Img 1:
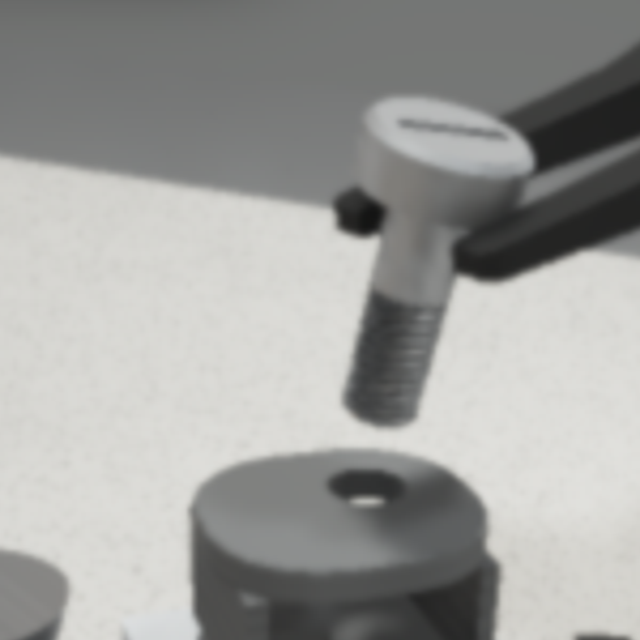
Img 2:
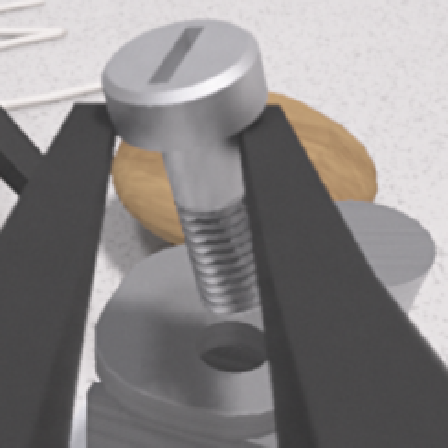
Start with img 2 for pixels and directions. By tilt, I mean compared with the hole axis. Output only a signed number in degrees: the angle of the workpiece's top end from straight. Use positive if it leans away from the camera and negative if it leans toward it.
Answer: -3
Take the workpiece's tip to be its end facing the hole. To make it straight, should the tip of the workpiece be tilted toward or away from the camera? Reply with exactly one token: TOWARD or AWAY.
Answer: TOWARD
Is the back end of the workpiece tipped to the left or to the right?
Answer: left
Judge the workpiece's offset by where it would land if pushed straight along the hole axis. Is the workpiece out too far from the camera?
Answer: No
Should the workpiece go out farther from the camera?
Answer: Yes
